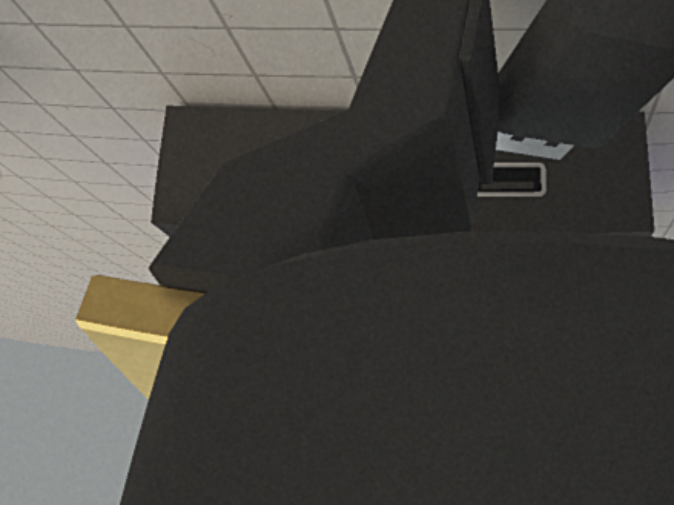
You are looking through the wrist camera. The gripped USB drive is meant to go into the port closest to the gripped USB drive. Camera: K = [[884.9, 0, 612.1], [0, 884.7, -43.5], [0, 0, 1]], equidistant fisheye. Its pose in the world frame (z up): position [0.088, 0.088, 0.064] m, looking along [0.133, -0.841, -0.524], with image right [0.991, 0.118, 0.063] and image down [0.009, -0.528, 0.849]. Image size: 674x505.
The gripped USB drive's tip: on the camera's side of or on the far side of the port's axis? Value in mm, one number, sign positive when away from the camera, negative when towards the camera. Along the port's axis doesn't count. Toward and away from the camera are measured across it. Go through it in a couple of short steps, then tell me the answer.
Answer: Tip at (523, 140), port at (507, 179)
Gap along the axis ≈ 27.6 mm
Pushed straight in, it lands at (519, 192)
Its miss has a component of 12.0 px towards the camera
Scale that way ≈ 5.22 px/mm
Offset = 12.0 / 5.22 = 2.3 mm
So: -2.3
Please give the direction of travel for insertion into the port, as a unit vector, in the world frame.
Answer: [0.00, -1.00, 0.00]
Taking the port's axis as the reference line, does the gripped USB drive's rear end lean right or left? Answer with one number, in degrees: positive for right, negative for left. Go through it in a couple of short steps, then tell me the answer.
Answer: Tip at (523, 140)
30 mm back along its center line: (595, 56)
If it were straight, that would be at (530, 56)
The difference has a component of 65.1 px right
At about 8.14 px/mm, that's 65.1 / 8.14 = 8.0 mm
Its rear end leans asin(8.0 / 30) = 15° that way, so its tip points left
So: +15
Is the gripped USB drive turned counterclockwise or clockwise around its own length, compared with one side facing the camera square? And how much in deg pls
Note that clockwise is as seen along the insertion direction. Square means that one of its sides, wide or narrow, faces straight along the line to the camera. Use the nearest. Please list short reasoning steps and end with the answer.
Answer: Across its tip, its midline runs from (485, 134) to (561, 146)
Square to the camera, that would run from (493, 115) to (553, 166)
So it's rolled about 34° counterclockwise
So: Counterclockwise, 34°
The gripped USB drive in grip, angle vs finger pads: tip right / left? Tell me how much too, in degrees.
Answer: Left, 22°
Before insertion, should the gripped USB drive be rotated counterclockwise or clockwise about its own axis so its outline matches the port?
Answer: Counterclockwise
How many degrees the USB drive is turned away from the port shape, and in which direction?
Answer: 4° clockwise
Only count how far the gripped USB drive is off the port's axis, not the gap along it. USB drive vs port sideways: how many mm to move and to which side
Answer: 2.4 mm, left
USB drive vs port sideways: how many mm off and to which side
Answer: 2.4 mm, right
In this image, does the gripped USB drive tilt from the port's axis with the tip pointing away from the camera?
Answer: No
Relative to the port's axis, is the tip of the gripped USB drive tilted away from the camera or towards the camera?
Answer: Towards
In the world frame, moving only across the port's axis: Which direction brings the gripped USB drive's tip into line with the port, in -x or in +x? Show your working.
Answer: Move right ≈ -2.4 mm, along [1.00, 0.00, 0.07]
Move away from the camera ≈ 2.3 mm, along [0.07, 0.00, -1.00]
x: -2.4 × 1.0 + 2.3 × 0.07 = -2.2 mm
So: -x
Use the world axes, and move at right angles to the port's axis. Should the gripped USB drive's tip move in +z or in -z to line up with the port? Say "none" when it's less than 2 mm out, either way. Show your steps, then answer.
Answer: Move right ≈ -2.4 mm, along [1.00, 0.00, 0.07]
Move away from the camera ≈ 2.3 mm, along [0.07, 0.00, -1.00]
z: -2.4 × 0.07 + 2.3 × -1.0 = -2.5 mm
So: -z
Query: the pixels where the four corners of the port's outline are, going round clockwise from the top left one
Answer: (473, 166), (540, 166), (541, 192), (473, 192)
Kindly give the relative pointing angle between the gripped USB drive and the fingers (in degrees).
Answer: 75°
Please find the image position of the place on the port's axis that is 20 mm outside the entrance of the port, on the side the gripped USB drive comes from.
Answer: (508, 142)
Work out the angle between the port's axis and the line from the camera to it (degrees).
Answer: 18°
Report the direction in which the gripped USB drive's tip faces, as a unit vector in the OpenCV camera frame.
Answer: [-0.38, 0.52, 0.77]
